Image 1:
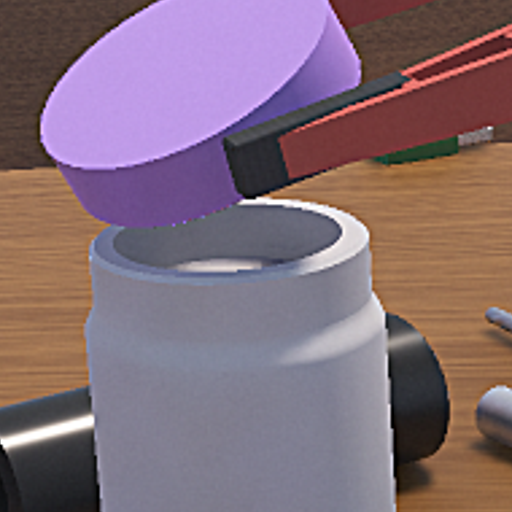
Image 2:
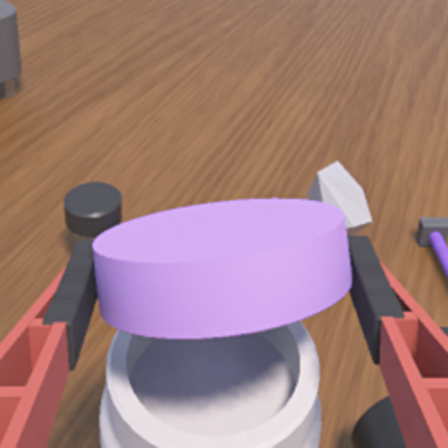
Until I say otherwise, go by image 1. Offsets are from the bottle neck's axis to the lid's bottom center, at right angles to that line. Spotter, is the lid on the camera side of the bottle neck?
No
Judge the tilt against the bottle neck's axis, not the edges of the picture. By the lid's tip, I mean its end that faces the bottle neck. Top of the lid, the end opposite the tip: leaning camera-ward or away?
Camera-ward
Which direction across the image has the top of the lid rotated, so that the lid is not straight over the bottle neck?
Left
